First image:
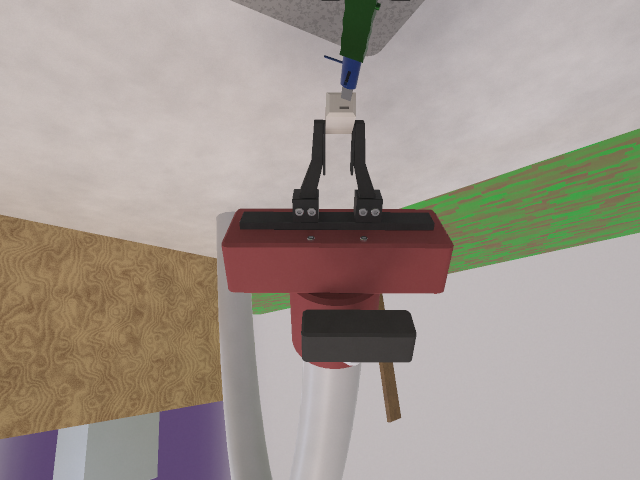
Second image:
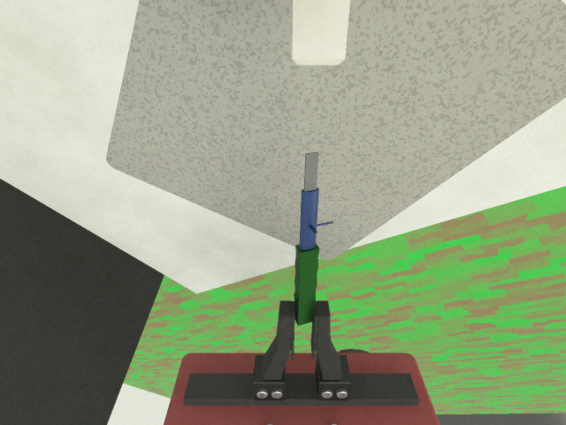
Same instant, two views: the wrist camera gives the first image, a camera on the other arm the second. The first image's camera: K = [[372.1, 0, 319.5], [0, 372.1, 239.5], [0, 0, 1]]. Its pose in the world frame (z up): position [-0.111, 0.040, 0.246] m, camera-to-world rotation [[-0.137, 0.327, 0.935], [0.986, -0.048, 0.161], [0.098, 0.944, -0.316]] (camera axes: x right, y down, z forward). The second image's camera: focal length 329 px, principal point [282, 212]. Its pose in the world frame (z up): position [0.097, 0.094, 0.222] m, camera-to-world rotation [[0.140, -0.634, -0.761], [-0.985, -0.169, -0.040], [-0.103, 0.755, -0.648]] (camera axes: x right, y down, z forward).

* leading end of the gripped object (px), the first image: [345, 98]
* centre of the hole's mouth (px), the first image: [344, 107]
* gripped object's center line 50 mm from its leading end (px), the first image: [356, 37]
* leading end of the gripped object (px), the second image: [312, 153]
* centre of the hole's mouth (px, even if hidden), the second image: [311, 63]
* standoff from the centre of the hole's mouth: 27.5 mm
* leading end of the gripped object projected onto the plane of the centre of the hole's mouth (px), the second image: [316, 66]
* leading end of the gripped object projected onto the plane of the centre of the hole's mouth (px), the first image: [342, 119]
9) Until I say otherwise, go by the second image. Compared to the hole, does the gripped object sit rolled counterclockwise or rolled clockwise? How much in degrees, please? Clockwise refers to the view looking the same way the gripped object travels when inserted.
clockwise, 19°
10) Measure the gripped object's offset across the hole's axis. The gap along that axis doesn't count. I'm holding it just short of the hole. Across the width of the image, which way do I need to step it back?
To the left.
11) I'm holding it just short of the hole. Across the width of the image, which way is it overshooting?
To the right.
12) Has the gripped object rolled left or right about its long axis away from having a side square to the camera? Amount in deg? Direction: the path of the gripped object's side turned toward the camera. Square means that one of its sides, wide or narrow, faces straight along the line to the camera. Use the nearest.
Hard to tell from this view: somewhere between 17° right and 52° right. A closer look or another angle would help.
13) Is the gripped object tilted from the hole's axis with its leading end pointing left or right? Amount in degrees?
0°
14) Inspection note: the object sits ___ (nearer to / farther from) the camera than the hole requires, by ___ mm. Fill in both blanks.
Nearer to, 6.3 mm
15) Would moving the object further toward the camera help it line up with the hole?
No
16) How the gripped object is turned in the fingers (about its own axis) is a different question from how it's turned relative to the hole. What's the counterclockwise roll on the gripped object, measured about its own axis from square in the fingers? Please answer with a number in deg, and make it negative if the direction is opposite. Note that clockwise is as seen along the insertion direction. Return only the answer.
-19
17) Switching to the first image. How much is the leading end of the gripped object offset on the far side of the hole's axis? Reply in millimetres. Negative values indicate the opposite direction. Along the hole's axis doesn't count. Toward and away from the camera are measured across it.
-6.4
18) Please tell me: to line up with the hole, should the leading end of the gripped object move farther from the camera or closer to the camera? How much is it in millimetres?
farther, 6.4 mm
